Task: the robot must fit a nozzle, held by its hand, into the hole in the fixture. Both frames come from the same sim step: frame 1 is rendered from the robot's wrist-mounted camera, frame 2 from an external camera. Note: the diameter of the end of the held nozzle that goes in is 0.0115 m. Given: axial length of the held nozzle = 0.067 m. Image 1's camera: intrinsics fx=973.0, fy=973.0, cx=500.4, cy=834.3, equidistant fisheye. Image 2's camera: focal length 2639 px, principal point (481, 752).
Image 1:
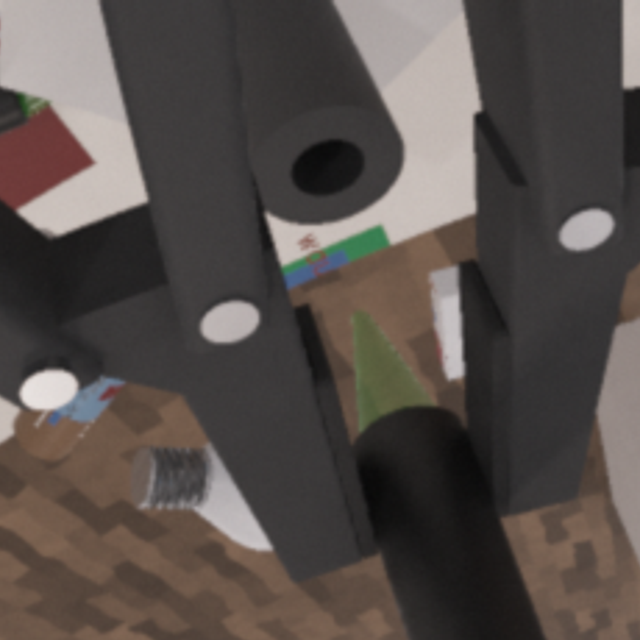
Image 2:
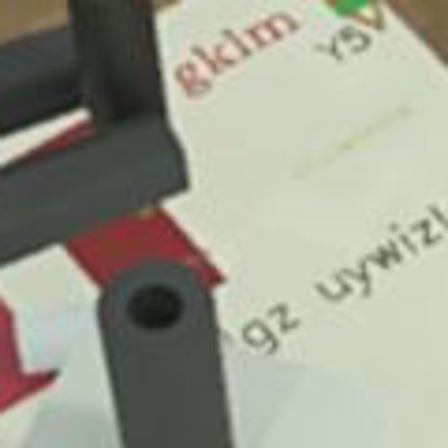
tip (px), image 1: (360, 315)
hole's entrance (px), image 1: (328, 168)
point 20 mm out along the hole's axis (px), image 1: (358, 244)
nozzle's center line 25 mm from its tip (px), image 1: (410, 452)
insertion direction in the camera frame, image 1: [-0.32, -0.93, 0.17]
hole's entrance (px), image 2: (155, 307)
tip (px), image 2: (144, 212)
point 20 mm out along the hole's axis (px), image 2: (145, 246)
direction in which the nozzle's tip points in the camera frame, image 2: [-0.01, 0.46, 0.89]
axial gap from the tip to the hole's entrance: 34.3 mm
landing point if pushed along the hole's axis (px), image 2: (161, 319)
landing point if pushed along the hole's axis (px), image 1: (307, 173)

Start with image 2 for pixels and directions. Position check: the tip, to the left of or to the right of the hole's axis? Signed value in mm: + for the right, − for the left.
0.8

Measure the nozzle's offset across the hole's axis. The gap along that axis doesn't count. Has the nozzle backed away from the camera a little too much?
No

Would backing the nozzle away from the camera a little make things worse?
No
